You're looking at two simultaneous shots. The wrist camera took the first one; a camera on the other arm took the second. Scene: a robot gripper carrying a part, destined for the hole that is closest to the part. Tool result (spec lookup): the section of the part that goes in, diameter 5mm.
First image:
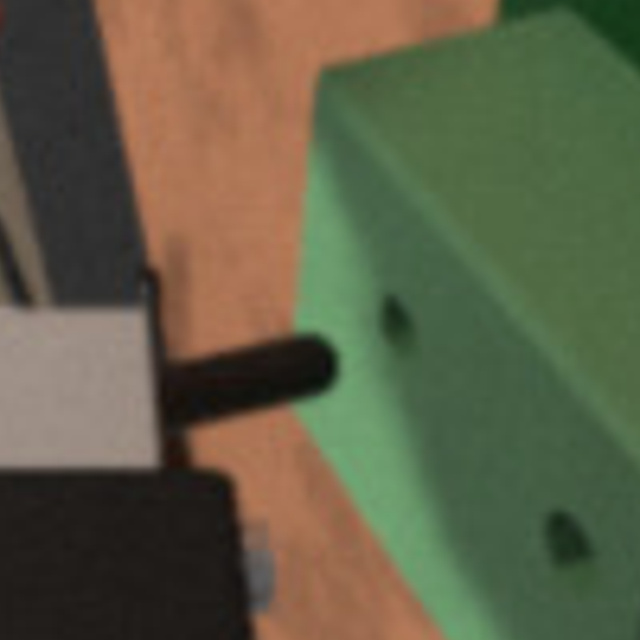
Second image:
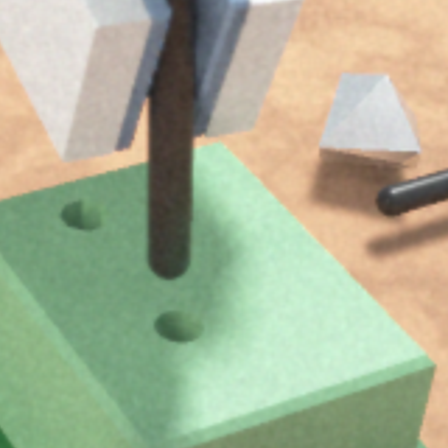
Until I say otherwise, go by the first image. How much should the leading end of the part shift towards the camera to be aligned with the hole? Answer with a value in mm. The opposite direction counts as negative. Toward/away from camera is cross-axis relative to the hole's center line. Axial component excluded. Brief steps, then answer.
The first image: leading end at (336, 358), hole at (398, 330)
The second image: leading end at (168, 274), hole at (179, 326)
Let g be the gap along the axis, d the offset away from the first image's camera, and s the offset downward in the first image
s ≈ 0.7 mm
In the first image it looks 5.2 mm out along the axis: 0.91 g + 0.42 d = 5.2
In the second image it looks -1.8 mm across the axis (right is positive): 0.99 d + 0.13 s = -1.8
Solving: g = 6.6 mm, d = -1.9 mm
=> -1.9
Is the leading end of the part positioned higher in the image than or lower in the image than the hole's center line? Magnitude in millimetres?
lower, 0.7 mm
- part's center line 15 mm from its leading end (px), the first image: (156, 401)
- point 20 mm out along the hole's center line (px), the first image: (165, 399)
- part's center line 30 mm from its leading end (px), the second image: (171, 42)
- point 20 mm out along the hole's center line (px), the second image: (194, 181)
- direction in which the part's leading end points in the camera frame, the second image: [0.01, 0.68, 0.73]
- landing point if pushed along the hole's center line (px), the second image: (164, 319)
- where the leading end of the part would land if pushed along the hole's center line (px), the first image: (411, 336)
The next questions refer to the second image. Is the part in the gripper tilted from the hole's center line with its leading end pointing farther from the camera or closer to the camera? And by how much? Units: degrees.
farther, 2°
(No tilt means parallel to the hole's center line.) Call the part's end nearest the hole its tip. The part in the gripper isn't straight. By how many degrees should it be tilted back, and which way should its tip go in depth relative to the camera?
2°, tip toward the camera
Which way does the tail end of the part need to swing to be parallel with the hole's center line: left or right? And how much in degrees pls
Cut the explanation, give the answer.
right, 4°
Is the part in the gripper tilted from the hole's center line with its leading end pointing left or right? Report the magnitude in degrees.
right, 4°
